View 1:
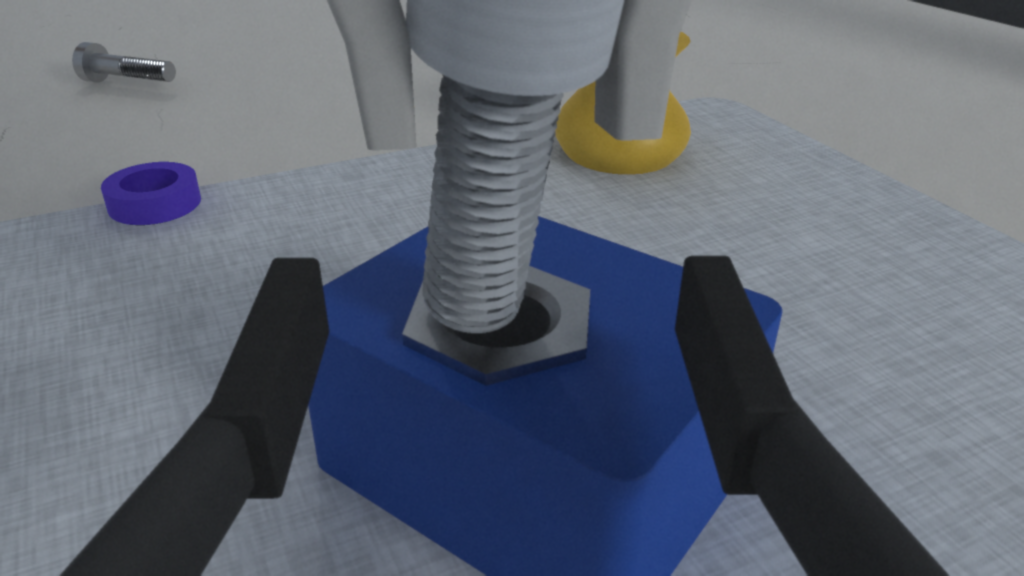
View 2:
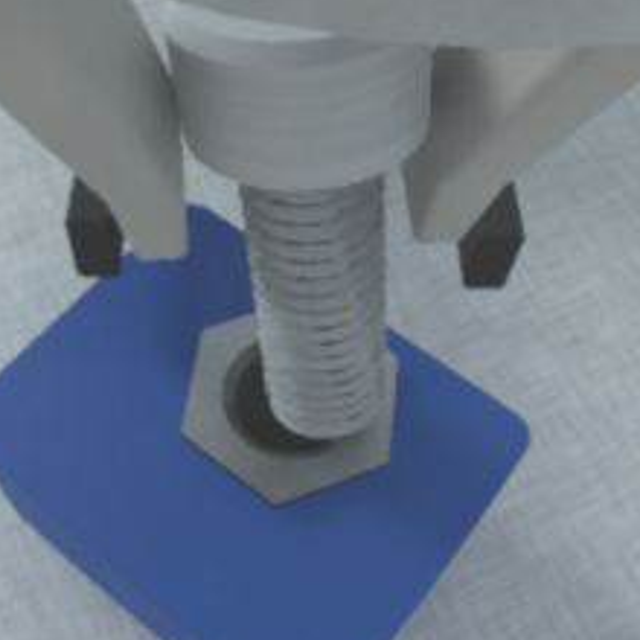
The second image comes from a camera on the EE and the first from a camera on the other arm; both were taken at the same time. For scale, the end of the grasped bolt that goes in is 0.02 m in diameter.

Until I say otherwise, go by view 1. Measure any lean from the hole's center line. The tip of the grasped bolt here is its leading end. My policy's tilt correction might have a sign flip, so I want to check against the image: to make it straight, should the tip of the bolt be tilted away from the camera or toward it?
The tip should be tilted toward the camera.
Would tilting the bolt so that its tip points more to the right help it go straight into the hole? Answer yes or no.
yes
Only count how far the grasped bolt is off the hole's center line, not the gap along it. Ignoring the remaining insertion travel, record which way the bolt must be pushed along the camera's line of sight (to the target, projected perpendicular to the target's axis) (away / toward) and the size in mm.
Toward, 1 mm
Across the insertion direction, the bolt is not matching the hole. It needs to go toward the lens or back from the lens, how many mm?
Toward the lens, 1 mm.
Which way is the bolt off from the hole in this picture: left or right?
left
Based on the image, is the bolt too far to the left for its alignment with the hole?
Yes
